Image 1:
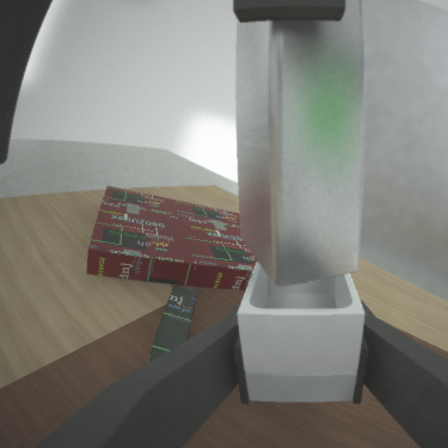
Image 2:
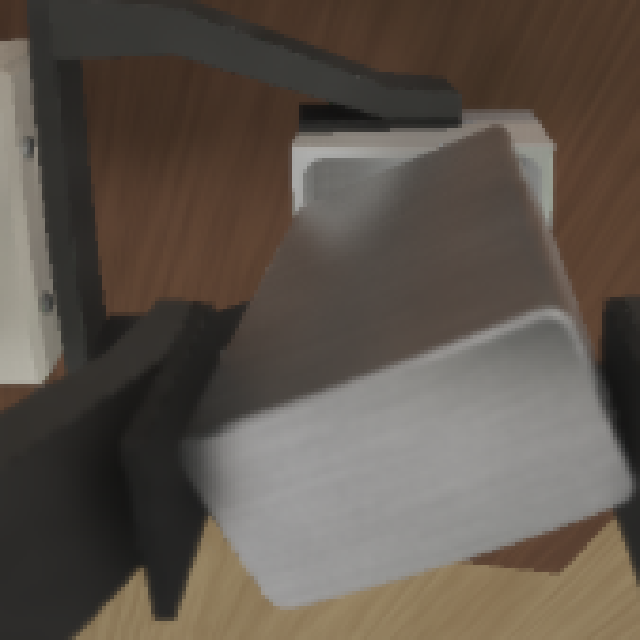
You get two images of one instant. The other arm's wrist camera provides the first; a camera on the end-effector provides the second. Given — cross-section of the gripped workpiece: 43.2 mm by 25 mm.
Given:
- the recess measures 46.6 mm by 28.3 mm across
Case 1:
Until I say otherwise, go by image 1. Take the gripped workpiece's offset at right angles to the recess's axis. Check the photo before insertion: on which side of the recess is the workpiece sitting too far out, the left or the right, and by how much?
The left, 3.1 mm
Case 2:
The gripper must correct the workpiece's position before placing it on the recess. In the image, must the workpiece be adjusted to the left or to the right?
To the right
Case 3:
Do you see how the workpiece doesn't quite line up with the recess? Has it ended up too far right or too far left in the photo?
It's ended up too far left.
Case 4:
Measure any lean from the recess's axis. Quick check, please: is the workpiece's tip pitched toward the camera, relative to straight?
No
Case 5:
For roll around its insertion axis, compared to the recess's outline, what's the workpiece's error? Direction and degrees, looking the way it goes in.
Counterclockwise 23°
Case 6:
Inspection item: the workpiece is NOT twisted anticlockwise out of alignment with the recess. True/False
False
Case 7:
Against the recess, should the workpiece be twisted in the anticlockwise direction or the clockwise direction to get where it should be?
clockwise
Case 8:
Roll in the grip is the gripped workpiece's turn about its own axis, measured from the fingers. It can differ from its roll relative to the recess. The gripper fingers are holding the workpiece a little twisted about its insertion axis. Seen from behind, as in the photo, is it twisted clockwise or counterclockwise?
Counterclockwise
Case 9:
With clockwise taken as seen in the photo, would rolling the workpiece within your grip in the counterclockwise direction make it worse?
Yes
